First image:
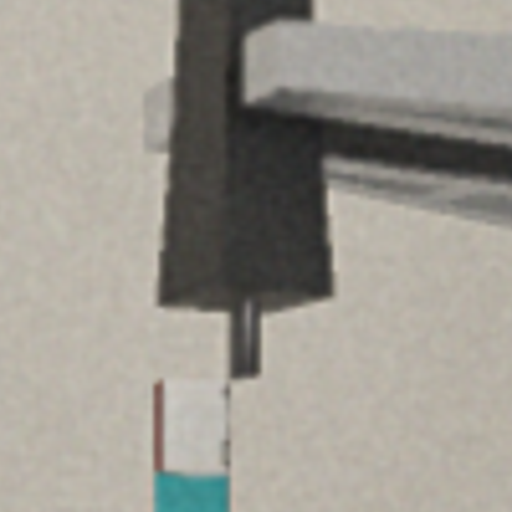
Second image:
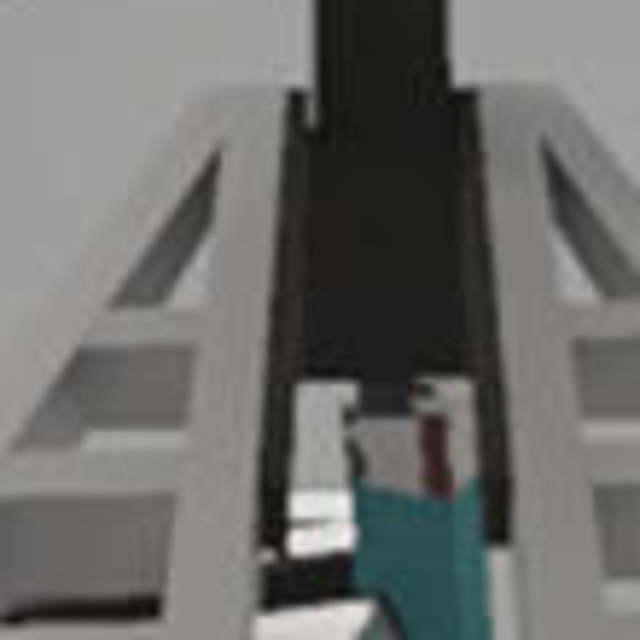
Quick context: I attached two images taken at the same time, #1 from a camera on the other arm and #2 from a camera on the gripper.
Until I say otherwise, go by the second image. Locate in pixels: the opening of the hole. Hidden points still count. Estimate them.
(408, 387)
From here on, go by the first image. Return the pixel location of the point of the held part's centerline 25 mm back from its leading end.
(244, 36)
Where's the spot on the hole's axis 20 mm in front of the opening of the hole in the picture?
(191, 103)
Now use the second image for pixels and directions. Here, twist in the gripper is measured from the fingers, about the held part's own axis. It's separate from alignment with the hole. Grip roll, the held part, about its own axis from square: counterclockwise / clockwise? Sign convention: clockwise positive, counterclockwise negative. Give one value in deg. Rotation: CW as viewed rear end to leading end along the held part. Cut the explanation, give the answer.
0
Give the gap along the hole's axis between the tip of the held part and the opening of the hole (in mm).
0 mm
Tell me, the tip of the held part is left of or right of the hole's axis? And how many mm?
Left, 2 mm
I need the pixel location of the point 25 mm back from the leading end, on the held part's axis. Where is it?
(381, 77)
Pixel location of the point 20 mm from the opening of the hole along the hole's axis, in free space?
(387, 123)
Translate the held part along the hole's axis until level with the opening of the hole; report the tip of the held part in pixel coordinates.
(385, 417)
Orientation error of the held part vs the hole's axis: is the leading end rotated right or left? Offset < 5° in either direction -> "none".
none
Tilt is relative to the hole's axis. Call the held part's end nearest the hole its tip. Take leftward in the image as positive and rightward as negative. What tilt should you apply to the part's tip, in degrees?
-4°
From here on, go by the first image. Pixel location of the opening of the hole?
(191, 381)
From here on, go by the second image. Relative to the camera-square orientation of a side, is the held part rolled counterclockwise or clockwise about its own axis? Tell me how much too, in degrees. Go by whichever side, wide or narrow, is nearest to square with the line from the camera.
Hard to tell from this view: somewhere between 15° clockwise and 30° counterclockwise. A closer look or another angle would help.
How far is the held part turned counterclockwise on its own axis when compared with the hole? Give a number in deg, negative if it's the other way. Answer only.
26
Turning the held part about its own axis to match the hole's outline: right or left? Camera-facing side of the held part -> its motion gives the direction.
Left
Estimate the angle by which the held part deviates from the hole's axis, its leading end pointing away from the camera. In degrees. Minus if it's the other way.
2
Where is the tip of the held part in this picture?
(385, 413)
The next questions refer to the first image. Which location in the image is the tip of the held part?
(243, 378)
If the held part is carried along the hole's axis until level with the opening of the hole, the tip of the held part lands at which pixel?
(243, 382)
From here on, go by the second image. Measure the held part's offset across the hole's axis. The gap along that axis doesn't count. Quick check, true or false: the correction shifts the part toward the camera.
False
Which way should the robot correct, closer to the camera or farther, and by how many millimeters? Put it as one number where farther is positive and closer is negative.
+3 mm
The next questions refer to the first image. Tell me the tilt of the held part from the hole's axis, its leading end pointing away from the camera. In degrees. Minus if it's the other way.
-4
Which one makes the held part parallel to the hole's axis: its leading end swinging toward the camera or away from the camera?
Away
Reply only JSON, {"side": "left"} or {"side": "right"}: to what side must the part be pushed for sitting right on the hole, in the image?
{"side": "left"}
